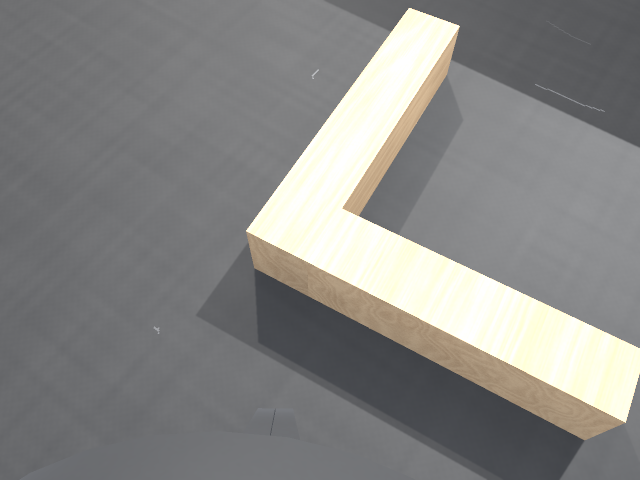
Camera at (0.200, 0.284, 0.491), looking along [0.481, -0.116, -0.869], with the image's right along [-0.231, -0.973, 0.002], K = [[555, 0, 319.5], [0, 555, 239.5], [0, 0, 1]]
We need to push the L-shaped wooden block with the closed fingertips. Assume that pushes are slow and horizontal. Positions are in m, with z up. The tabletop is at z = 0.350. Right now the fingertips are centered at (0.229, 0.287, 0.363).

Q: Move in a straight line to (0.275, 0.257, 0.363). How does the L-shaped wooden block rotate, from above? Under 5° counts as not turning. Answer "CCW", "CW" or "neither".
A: CW
